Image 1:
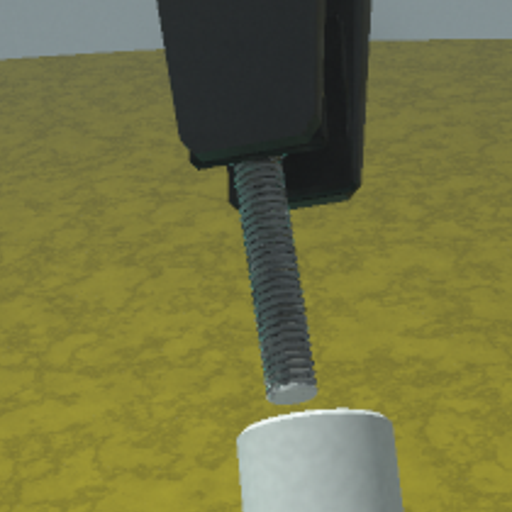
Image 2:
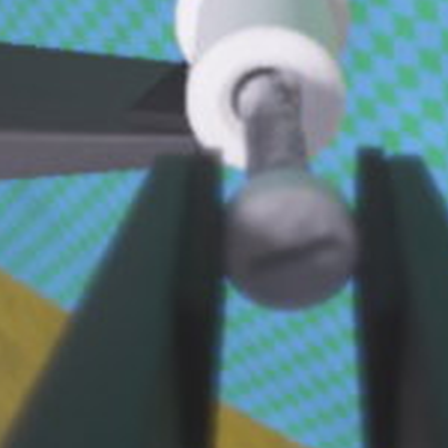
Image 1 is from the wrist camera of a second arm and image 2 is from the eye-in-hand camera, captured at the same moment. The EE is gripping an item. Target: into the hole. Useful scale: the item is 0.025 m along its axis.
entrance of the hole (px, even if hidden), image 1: [314, 428]
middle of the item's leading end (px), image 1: [293, 396]
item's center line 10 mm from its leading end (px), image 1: [274, 273]
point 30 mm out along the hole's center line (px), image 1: [276, 71]
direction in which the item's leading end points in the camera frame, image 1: [0.15, 0.92, -0.35]
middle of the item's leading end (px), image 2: [268, 101]
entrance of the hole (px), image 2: [266, 103]
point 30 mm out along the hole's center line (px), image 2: [274, 323]
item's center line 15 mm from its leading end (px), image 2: [280, 184]
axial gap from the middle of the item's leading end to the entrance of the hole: 3 mm
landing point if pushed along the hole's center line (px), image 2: [267, 86]
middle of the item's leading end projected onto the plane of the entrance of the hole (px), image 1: [296, 431]

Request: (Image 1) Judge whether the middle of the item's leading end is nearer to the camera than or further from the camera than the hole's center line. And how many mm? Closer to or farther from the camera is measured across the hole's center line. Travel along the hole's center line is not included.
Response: 0 mm

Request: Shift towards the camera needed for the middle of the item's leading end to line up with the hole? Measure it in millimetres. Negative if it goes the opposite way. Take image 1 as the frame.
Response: 0

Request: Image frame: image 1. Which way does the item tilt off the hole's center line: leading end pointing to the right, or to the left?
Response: right

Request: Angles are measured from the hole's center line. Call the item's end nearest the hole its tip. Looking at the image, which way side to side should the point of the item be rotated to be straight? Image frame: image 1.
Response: Left

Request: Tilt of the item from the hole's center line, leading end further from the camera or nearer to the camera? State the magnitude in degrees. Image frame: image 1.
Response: 3° nearer

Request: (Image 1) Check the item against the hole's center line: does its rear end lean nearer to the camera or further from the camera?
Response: further

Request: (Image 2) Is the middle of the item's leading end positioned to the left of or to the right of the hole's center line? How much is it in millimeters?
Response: 0 mm
